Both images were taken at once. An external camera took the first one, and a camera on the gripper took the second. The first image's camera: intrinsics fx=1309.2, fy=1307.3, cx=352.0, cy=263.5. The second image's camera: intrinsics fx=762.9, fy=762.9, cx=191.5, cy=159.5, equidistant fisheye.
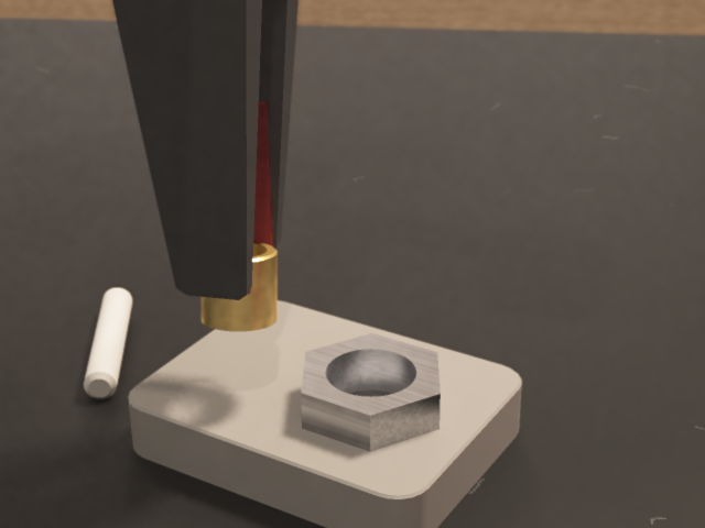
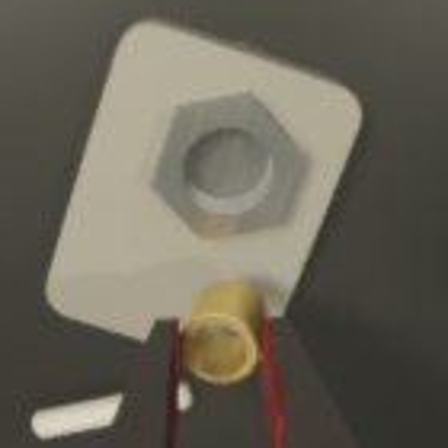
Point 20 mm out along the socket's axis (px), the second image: (231, 204)
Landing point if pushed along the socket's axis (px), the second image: (228, 293)
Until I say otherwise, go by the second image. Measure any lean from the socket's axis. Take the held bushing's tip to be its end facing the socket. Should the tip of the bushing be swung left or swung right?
It should be swung left.
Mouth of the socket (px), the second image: (227, 172)
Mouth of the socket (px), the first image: (371, 372)
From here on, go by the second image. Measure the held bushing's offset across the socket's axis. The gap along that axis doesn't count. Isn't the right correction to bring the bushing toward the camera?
Yes
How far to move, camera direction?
27 mm toward the camera.
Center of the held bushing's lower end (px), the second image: (230, 314)
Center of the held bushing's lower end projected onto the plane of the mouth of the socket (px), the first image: (241, 359)
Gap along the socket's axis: 0.009 m
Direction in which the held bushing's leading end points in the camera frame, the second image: [0.20, -0.28, 0.94]
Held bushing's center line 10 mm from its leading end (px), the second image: (221, 338)
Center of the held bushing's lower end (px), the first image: (239, 319)
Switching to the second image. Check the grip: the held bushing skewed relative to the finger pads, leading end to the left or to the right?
Right
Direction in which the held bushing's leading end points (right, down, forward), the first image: [-0.02, 0.96, 0.27]
